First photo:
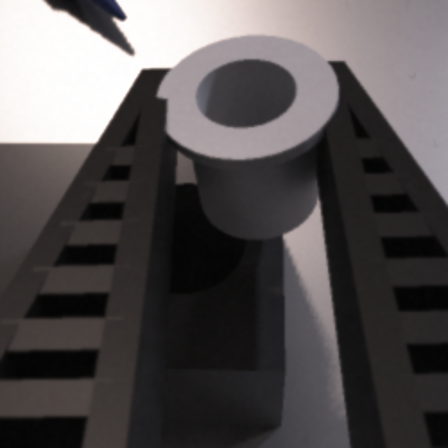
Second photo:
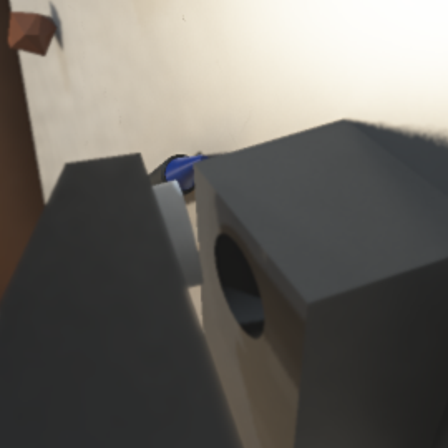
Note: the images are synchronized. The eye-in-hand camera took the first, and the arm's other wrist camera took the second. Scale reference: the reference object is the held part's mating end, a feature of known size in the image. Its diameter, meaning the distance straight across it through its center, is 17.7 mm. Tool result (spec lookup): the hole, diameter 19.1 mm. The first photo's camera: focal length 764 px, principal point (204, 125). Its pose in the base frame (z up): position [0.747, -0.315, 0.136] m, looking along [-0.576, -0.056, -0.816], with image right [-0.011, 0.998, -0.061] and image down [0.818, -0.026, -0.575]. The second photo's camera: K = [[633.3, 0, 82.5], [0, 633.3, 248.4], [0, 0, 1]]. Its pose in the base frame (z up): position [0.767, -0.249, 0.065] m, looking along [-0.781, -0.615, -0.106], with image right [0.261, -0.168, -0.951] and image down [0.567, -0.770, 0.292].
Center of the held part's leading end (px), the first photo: (259, 191)
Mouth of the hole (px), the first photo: (185, 235)
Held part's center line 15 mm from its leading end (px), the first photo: (249, 120)
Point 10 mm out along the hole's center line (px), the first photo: (179, 204)
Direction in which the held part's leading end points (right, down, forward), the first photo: [0.14, 0.71, 0.69]
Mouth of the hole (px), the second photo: (237, 285)
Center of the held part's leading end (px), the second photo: (188, 232)
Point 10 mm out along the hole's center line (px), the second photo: (183, 303)
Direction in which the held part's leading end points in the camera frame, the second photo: [0.97, -0.25, -0.08]
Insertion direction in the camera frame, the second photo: [0.95, -0.29, 0.11]
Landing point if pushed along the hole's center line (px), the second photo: (226, 220)
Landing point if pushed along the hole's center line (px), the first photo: (259, 213)

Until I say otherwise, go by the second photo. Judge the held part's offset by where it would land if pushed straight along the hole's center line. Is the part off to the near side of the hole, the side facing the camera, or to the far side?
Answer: near

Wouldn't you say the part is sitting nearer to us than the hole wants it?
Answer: Yes

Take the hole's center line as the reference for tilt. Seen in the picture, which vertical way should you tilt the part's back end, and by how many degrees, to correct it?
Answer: Down, 4°

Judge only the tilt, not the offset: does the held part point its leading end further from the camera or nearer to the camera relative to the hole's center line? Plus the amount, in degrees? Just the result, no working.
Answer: 11 degrees nearer

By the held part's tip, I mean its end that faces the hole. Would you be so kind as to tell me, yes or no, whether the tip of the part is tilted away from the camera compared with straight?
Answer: No

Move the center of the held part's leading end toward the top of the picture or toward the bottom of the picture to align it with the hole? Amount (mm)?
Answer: 11 mm down

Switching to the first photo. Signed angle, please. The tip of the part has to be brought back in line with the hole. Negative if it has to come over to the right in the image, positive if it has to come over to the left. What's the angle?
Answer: 4°

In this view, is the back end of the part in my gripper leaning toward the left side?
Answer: Yes
